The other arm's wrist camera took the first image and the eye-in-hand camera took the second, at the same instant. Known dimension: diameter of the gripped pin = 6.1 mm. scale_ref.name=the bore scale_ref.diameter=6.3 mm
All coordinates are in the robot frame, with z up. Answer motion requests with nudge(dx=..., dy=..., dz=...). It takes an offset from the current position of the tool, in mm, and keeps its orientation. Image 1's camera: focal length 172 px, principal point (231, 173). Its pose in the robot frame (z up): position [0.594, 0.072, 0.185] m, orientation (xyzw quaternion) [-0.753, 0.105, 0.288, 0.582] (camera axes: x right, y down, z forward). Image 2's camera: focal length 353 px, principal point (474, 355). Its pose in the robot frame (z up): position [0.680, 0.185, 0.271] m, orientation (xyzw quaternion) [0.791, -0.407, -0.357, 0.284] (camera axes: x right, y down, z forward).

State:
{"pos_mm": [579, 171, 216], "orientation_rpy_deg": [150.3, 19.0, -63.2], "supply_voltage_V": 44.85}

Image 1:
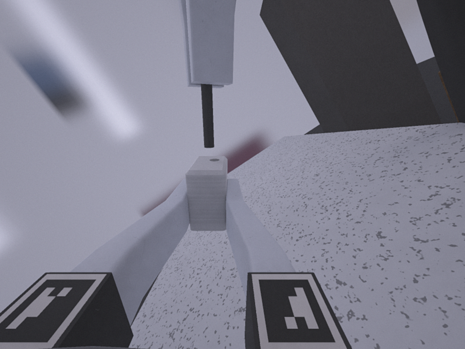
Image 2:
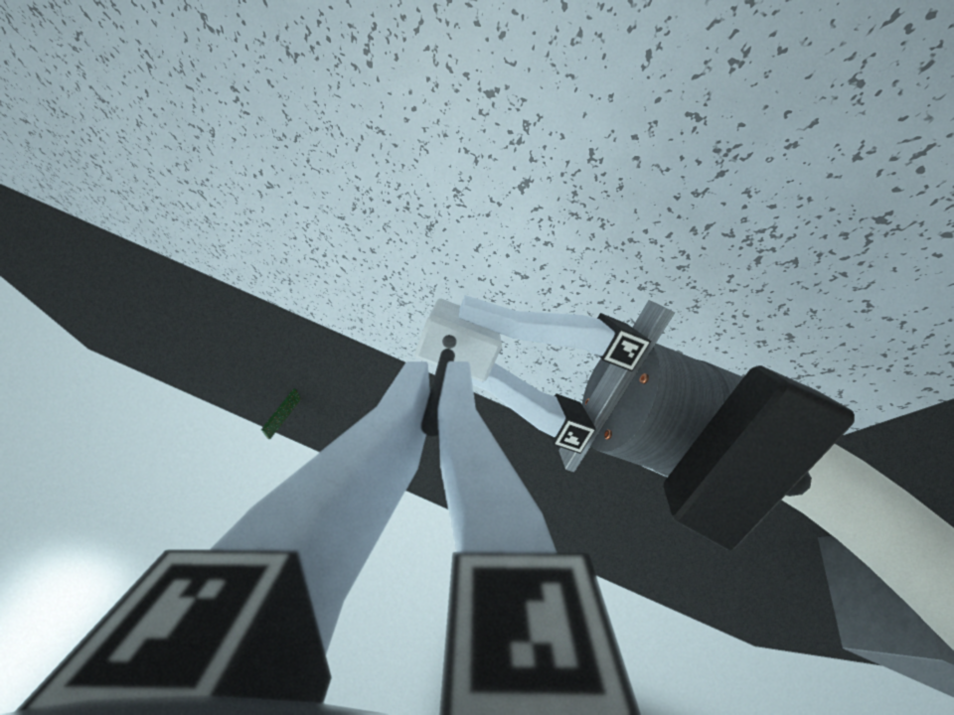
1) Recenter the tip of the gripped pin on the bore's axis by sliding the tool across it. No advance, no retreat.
nudge(dx=2, dy=2, dz=-1)
